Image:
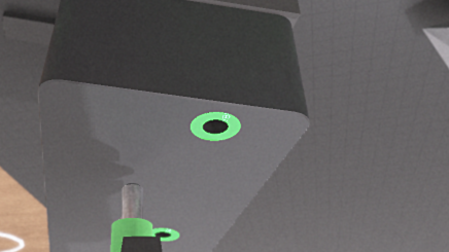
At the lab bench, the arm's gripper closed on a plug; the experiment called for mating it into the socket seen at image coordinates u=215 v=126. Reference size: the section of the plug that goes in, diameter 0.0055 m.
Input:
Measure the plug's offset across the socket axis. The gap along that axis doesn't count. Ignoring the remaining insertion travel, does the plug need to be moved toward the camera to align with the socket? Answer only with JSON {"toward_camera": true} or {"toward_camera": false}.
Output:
{"toward_camera": true}
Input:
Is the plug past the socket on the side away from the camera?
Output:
Yes
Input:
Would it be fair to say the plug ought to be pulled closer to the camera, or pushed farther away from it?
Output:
pulled
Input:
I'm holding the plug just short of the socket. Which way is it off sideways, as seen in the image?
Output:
Left.
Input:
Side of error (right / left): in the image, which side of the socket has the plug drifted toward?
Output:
Left
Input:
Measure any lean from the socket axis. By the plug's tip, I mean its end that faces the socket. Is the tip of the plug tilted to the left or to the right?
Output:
The tip is tilted to the left.
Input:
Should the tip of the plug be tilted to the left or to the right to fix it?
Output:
The tip should be tilted to the right.
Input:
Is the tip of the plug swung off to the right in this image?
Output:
No.
